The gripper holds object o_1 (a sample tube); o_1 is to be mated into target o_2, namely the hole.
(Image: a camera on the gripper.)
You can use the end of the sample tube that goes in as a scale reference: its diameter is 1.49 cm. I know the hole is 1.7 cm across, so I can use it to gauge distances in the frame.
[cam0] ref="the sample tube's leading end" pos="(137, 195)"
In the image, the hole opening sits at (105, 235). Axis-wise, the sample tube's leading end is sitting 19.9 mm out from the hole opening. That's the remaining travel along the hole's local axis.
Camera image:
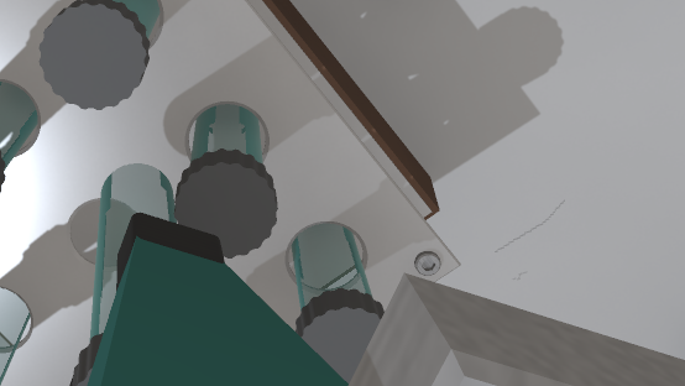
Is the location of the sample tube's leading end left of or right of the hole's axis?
Right
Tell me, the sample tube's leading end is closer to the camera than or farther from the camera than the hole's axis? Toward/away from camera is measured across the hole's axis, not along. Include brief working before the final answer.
Tip at (137, 195), hole at (105, 235)
Gap along the axis ≈ 19.9 mm
Pushed straight in, it lands at (145, 163)
Its miss has a component of 80.0 px closer to the camera
Scale that way ≈ 4.05 px/mm
Offset = 80.0 / 4.05 = 19.8 mm
So: Closer
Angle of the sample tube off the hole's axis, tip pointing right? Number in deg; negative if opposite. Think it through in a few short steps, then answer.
Tip at (137, 195)
10 mm back along its center line: (137, 215)
If it were straight, that would be at (131, 214)
The difference has a component of 5.7 px right
At about 5.16 px/mm, that's 5.7 / 5.16 = 1.1 mm
Its back end leans asin(1.1 / 10) = 6° that way, so its tip points left
So: -6
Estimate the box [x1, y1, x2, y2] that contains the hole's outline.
[69, 201, 141, 268]
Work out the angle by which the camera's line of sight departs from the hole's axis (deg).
25°
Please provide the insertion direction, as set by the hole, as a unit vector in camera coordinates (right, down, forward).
[0.09, -0.34, 0.94]
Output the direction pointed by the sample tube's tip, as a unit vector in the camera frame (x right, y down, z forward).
[-0.02, -0.36, 0.93]
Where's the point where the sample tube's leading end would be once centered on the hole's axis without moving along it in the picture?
(93, 272)
